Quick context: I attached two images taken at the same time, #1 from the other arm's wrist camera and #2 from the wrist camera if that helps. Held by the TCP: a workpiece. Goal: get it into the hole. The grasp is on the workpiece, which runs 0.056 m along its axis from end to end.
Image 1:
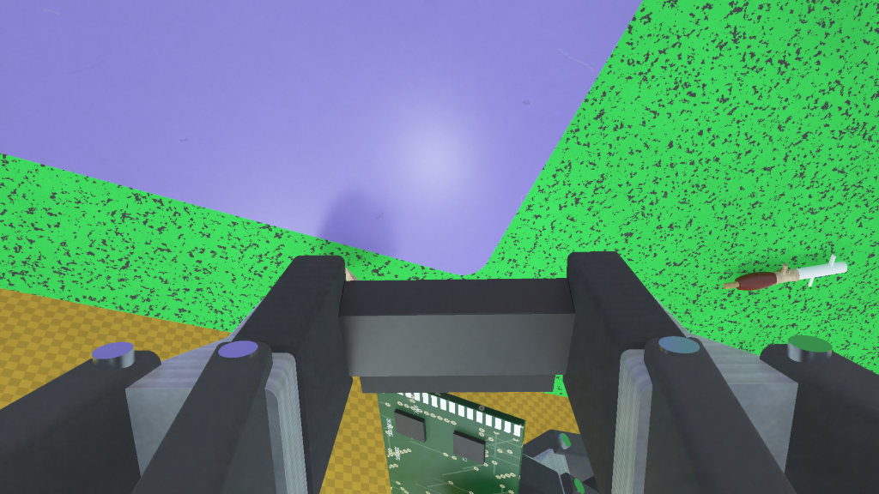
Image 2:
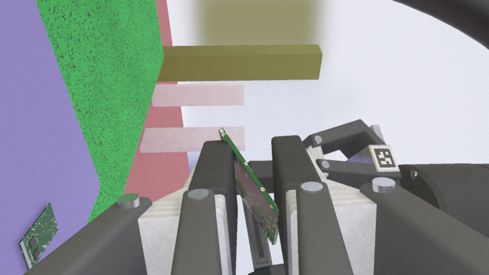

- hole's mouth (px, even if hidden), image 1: [457, 380]
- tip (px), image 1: [447, 395]
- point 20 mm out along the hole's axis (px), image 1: [457, 437]
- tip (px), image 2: [252, 212]
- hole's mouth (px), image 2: [254, 219]
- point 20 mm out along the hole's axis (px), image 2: [253, 208]
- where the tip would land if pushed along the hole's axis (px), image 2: [253, 214]
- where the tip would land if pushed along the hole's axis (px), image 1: [446, 379]

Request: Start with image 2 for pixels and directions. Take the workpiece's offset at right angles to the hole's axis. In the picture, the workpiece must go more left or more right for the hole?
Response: More right

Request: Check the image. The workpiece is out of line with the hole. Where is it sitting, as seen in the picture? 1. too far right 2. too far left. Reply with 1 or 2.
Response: 2

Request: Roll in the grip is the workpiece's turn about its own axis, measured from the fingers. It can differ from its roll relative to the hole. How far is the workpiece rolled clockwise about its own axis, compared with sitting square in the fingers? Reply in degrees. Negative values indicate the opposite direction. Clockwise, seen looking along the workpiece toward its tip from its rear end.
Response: -30

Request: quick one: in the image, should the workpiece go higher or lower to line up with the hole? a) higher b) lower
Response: b

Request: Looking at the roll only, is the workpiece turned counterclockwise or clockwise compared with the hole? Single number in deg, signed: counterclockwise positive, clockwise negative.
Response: +23

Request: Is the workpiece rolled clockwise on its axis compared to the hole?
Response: no
